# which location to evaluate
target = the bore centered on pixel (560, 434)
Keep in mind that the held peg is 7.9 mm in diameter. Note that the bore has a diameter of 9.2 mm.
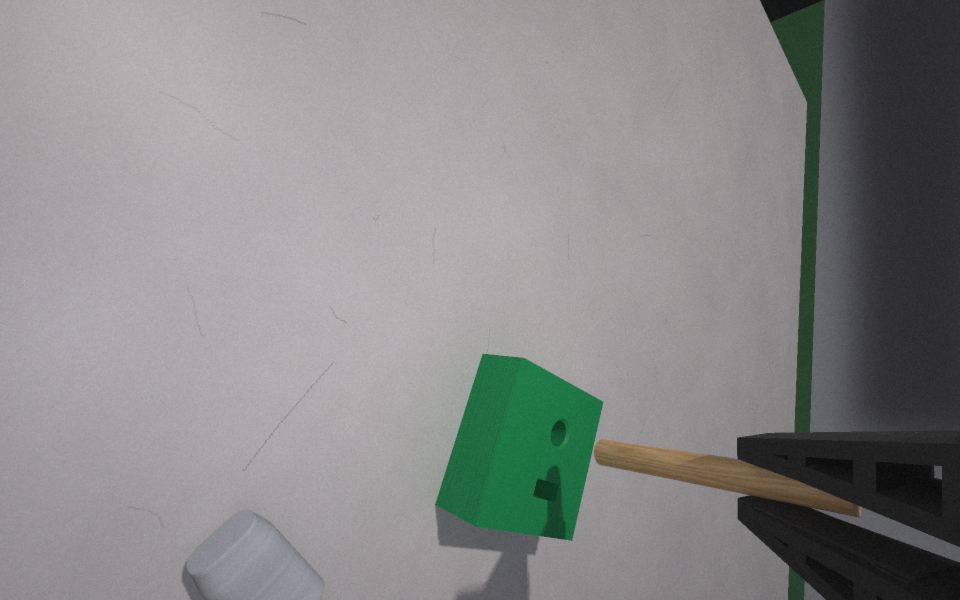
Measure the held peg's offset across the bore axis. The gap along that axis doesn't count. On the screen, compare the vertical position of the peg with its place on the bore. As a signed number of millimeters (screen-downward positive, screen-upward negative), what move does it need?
-2.3 mm
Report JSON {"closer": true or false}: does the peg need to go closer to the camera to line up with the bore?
{"closer": false}
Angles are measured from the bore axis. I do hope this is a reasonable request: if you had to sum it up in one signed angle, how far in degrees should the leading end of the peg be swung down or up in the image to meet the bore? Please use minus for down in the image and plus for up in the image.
+4°
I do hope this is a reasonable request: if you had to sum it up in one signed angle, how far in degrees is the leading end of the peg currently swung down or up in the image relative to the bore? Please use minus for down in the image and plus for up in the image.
-4°
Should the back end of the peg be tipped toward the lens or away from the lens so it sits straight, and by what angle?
Away from the lens, 6°
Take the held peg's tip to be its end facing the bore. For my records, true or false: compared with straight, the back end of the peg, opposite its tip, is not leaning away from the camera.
True
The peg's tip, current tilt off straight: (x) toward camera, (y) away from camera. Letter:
y
